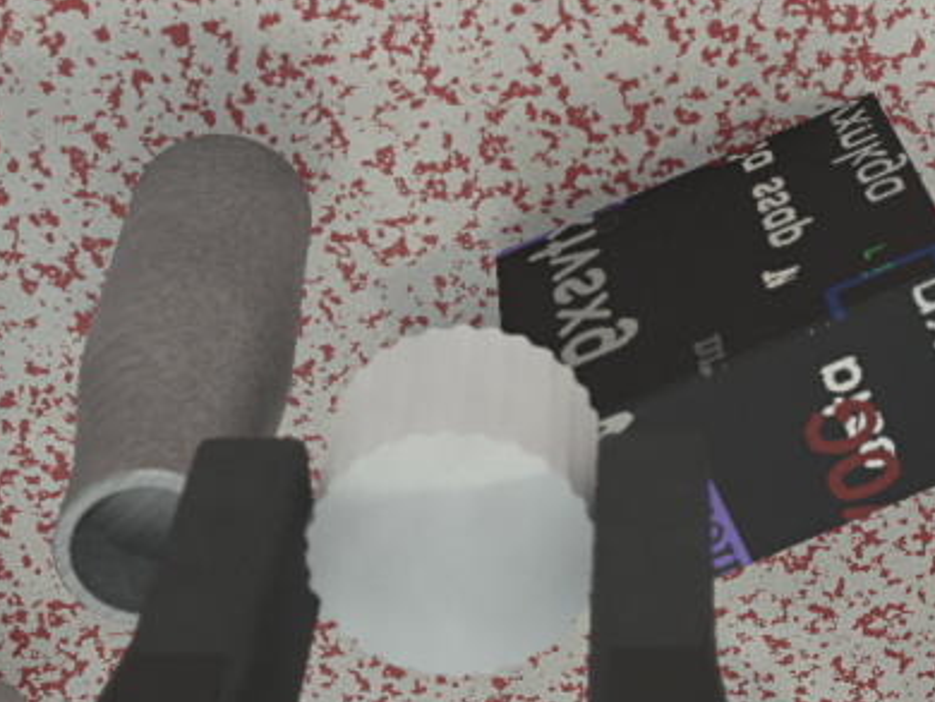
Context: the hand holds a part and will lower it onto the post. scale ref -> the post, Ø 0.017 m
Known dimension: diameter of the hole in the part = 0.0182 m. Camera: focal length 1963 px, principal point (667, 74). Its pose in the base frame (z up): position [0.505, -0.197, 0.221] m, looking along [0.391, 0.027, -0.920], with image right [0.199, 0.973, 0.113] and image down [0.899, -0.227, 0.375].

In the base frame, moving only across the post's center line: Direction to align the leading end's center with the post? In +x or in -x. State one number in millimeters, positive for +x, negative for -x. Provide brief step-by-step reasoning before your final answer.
Move right ≈ -26.2 mm, along [0.35, 0.94, 0.00]
Move away from the camera ≈ 20.5 mm, along [0.94, -0.35, 0.00]
x: -26.2 × 0.35 + 20.5 × 0.94 = 10.1 mm
So: 10.1
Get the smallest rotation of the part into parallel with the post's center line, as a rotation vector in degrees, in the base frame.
[-5, 1, 0]
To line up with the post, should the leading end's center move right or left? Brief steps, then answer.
Leading end at (466, 442), post at (148, 551)
Gap along the axis ≈ 10.7 mm
Pushed straight on, it lands at (464, 376)
Its miss has a component of 297.2 px right
Scale that way ≈ 11.32 px/mm
Offset = 297.2 / 11.32 = 26.3 mm
So: Left
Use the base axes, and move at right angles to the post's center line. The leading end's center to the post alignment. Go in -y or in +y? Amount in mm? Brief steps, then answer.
Move right ≈ -26.2 mm, along [0.35, 0.94, 0.00]
Move away from the camera ≈ 20.5 mm, along [0.94, -0.35, 0.00]
y: -26.2 × 0.94 + 20.5 × -0.35 = -31.8 mm
So: -y, 31.8 mm
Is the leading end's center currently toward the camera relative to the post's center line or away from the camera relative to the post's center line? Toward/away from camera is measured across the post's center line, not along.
Toward
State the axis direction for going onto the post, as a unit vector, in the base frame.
[0.00, 0.00, -1.00]
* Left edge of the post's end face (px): (51, 546)
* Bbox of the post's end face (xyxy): [51, 472, 243, 628]
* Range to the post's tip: 18.8 cm
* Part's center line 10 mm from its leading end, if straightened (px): (469, 511)
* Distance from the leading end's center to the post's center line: 33.3 mm
